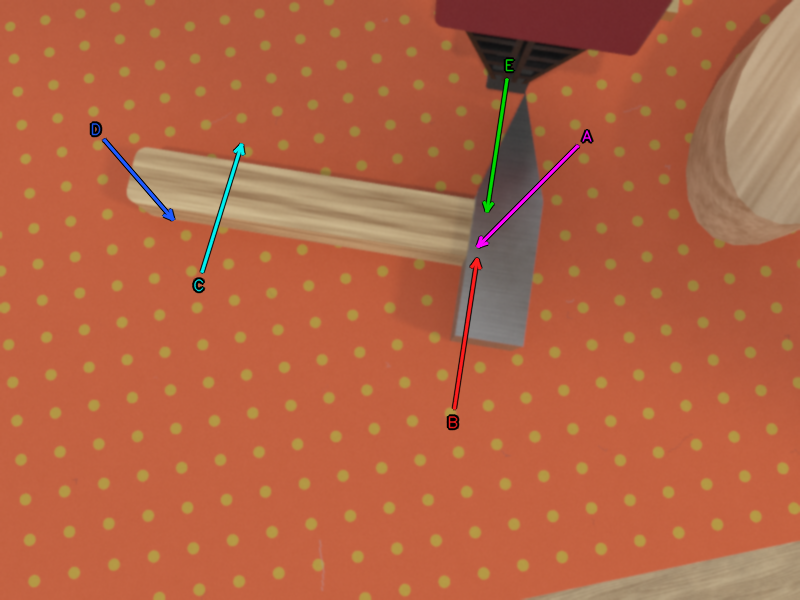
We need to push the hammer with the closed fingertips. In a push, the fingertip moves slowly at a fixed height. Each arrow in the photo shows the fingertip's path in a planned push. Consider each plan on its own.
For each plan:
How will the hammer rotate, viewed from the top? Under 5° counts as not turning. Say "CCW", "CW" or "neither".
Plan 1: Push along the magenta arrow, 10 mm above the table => CCW
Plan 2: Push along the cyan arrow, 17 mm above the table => CW
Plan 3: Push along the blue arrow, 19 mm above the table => CCW
